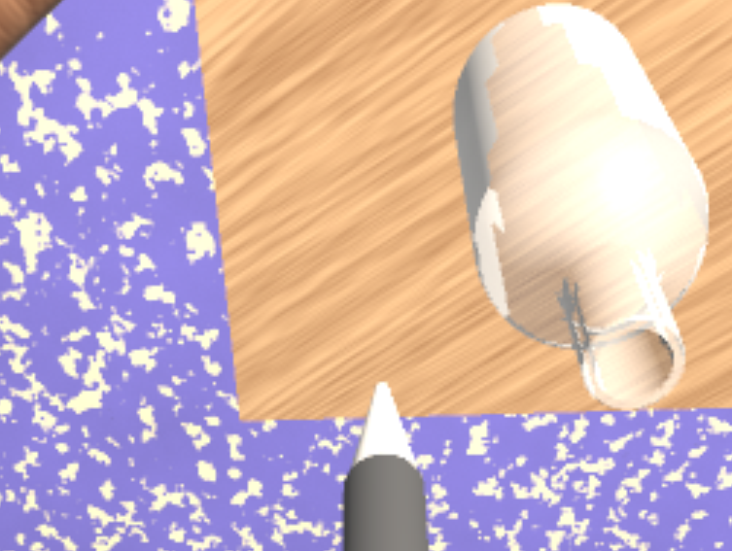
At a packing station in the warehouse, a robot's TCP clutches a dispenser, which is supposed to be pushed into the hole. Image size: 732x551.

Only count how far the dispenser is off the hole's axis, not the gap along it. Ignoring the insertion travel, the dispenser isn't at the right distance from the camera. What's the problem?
It's too close to the camera.
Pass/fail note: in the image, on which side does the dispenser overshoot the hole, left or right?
Left
